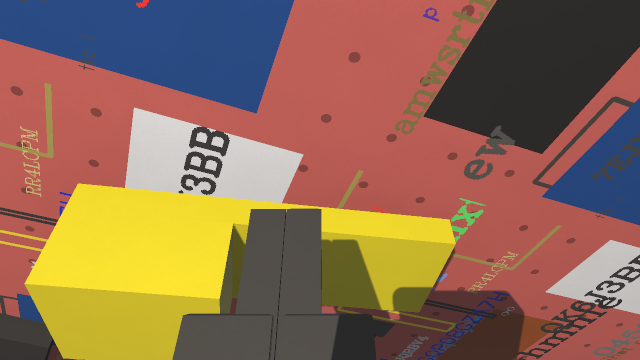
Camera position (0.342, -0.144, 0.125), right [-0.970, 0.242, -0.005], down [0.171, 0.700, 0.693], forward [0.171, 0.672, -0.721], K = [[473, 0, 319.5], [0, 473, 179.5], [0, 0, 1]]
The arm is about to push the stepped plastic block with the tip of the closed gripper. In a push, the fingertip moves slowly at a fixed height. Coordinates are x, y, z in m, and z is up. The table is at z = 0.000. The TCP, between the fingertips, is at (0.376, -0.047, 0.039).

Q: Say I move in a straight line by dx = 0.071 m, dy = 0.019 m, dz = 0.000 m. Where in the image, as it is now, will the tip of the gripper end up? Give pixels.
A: (101, 301)

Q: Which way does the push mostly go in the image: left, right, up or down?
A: left

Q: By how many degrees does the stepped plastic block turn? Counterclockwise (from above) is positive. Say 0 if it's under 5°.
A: 17

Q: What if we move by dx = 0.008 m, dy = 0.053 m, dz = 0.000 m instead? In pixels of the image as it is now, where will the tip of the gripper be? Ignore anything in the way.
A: (308, 329)
